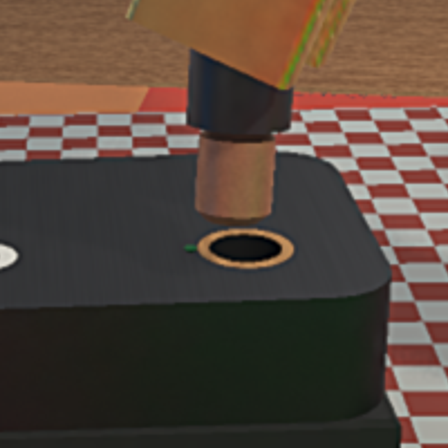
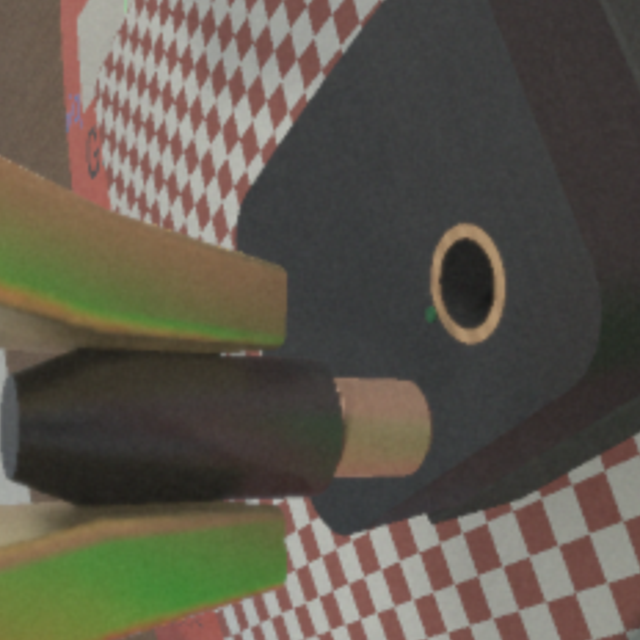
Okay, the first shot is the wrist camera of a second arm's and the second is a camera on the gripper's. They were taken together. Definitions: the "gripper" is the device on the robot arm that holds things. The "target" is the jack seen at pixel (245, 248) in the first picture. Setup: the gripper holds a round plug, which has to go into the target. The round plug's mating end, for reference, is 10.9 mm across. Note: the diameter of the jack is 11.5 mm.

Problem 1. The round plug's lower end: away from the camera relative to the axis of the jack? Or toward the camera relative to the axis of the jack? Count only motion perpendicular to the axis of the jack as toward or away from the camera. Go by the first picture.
Toward

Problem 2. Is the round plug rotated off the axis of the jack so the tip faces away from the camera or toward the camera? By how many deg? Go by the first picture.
Toward, 10°

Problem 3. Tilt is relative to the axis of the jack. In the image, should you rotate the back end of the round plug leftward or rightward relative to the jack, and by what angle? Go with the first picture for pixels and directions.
Leftward, 2°
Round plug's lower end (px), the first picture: (232, 220)
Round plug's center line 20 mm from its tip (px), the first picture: (240, 83)
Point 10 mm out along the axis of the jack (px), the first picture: (246, 188)
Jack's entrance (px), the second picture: (466, 283)
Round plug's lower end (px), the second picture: (414, 427)
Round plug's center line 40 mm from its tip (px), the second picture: (78, 427)
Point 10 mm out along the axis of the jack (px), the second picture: (399, 290)
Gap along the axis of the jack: 11 mm
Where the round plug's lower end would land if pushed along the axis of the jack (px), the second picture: (490, 412)
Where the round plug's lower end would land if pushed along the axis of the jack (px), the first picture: (230, 291)

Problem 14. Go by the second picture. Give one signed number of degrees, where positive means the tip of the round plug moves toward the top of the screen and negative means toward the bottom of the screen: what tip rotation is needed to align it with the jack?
10

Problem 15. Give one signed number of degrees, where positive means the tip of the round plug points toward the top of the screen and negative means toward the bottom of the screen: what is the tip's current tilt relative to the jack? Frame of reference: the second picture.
-10

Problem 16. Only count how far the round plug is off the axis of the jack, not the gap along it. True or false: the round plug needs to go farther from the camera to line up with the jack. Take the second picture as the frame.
True

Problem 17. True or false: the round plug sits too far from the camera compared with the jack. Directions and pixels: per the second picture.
False
